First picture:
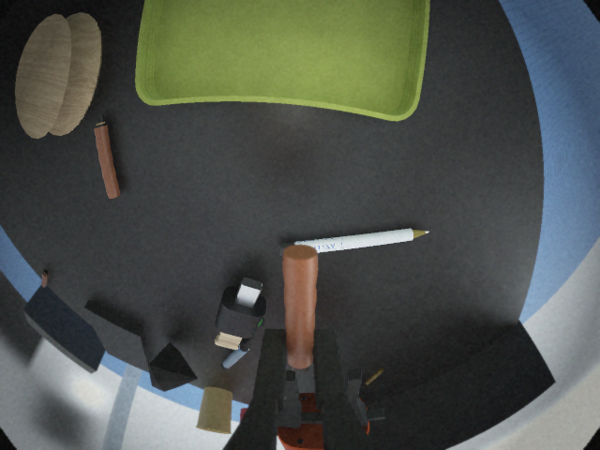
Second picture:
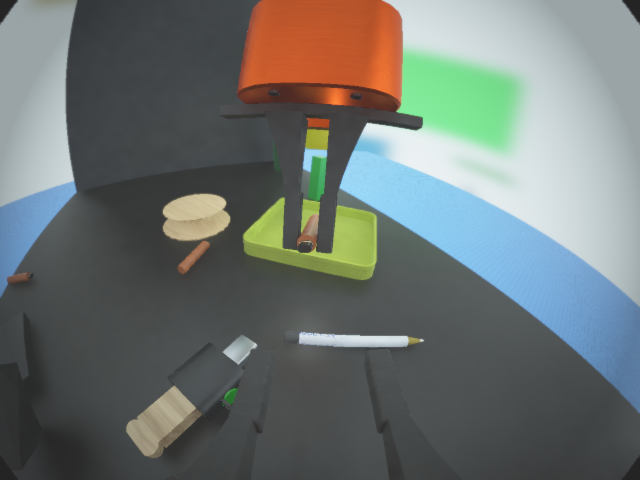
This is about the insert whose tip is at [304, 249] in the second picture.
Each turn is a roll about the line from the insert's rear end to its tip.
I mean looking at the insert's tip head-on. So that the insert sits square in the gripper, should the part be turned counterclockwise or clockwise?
clockwise
